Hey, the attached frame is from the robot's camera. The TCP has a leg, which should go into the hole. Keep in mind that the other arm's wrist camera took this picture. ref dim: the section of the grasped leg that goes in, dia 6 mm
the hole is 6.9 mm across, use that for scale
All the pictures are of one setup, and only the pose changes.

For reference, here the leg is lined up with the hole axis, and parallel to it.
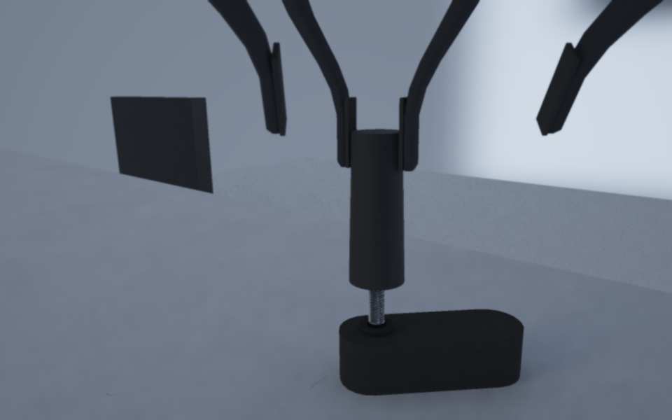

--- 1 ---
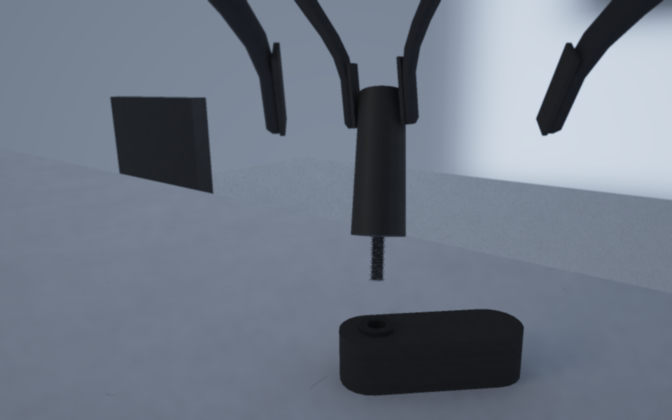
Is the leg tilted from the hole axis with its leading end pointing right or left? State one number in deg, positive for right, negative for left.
-1.5

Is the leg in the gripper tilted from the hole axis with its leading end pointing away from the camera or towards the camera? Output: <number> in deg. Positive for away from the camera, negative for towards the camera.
-19.8

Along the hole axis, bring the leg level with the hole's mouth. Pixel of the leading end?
[376, 323]

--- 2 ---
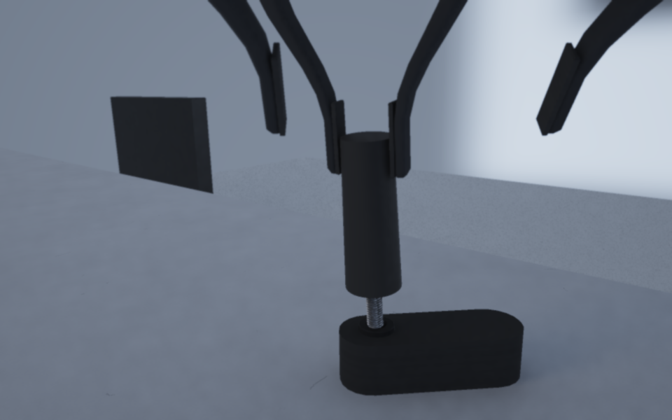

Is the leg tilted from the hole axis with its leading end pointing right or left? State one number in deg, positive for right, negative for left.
2.4

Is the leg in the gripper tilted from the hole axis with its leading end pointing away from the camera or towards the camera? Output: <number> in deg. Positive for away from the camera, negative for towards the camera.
5.2

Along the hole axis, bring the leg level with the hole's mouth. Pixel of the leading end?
[375, 325]
